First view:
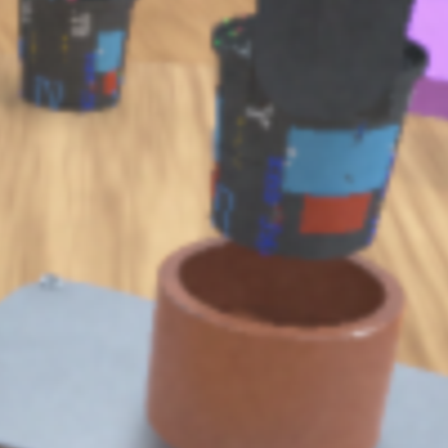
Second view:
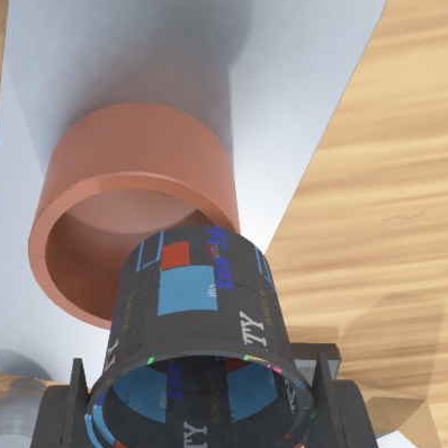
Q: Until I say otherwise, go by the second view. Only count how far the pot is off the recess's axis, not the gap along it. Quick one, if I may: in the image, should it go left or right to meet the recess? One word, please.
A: left
